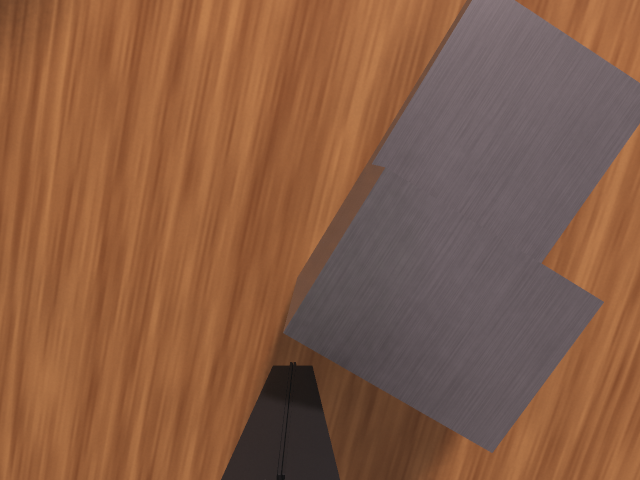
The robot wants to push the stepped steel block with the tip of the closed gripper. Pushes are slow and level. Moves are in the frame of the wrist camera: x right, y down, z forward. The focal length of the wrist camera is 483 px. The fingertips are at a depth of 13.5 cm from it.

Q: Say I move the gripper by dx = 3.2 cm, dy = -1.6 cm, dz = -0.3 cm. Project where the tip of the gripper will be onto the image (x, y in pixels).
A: [412, 331]

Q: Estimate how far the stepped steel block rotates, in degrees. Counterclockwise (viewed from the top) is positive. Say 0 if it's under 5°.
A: 12
